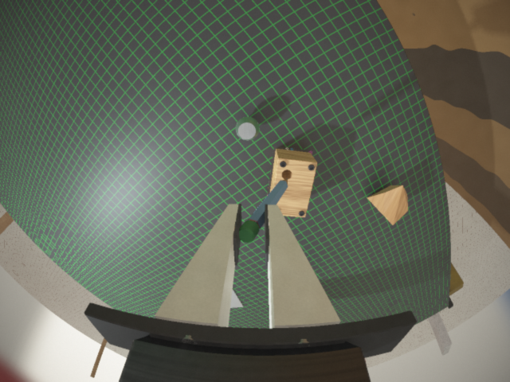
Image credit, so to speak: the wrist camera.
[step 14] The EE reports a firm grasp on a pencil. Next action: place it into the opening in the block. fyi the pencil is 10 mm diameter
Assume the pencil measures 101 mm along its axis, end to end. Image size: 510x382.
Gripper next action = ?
Swing the pencil's back end 17 degrees right and 10 degrees away from the camera, pivoting on its leading end. Shift the pencil 1 mm right and 3 mm away from the camera. Then push it straight in.
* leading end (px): (287, 179)
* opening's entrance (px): (286, 174)
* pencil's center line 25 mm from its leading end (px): (280, 188)
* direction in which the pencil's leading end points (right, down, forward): [0.33, -0.35, 0.88]
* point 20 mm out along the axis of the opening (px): (289, 182)

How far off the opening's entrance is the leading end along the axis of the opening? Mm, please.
Hard to tell from this far: about 1 to 25 mm. A closer look would help.
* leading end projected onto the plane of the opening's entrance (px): (285, 172)
